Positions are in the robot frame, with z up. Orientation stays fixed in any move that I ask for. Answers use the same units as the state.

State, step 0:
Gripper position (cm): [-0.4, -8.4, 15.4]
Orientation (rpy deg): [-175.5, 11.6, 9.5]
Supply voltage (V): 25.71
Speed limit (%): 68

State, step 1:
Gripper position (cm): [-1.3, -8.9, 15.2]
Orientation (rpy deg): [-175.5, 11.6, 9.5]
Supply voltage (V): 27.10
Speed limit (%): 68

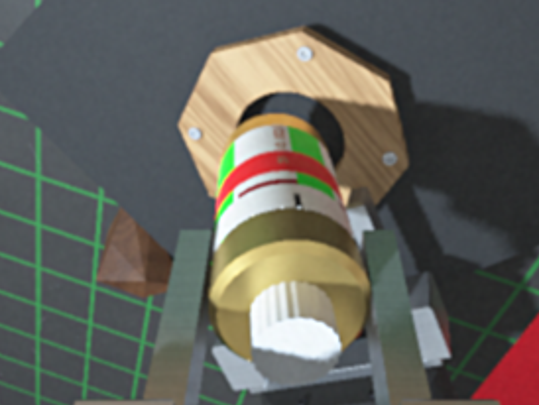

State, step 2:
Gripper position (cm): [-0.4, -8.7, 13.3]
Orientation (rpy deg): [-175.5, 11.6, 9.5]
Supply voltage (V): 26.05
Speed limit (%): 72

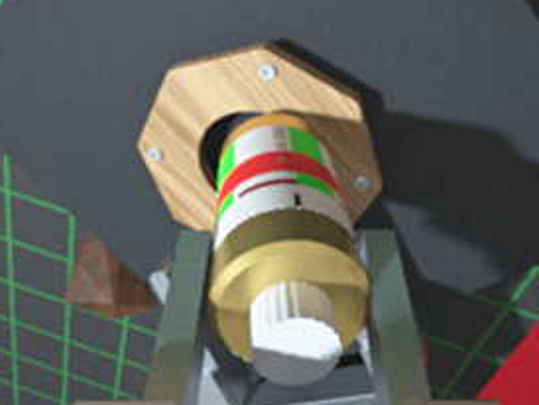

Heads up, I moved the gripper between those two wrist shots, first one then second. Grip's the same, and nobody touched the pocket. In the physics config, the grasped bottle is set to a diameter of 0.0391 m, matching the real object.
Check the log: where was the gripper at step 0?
[-0.4, -8.4, 15.4]
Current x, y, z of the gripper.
[-0.4, -8.7, 13.3]
